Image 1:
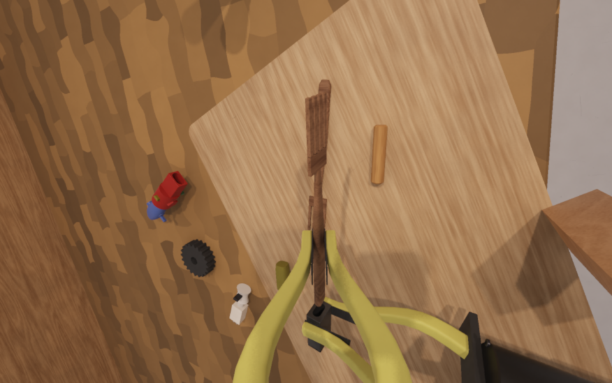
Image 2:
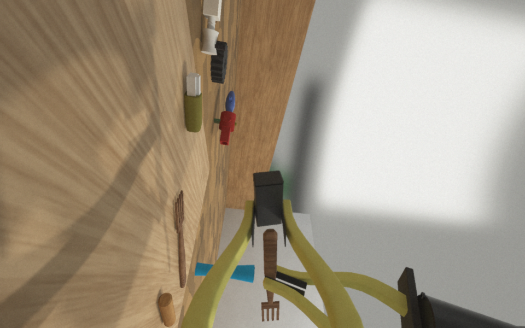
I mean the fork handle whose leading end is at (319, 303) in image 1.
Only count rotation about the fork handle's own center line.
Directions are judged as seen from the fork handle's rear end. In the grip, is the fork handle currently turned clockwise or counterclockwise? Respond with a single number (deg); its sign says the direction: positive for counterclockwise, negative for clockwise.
-27

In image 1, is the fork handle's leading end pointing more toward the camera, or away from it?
away

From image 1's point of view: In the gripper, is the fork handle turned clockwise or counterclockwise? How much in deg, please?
clockwise, 27°
